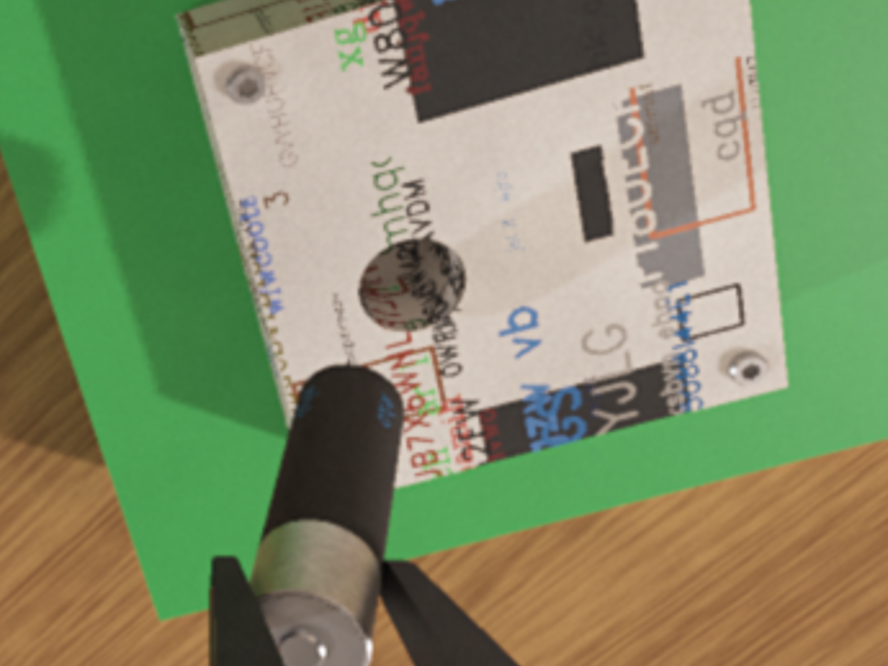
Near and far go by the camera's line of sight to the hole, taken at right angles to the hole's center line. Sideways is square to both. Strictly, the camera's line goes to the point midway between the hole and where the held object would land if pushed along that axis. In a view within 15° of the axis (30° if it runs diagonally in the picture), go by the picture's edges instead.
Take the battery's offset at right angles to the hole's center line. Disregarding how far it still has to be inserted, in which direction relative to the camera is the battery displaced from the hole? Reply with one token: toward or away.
away
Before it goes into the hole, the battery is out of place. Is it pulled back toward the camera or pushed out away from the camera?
Pushed out
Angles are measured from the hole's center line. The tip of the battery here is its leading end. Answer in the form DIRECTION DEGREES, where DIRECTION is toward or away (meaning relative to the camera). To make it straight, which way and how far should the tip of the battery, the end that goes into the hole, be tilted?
toward 10
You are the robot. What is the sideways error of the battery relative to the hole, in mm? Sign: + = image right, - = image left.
-15 mm
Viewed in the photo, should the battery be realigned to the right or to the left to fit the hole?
Right
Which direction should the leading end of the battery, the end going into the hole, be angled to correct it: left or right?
left
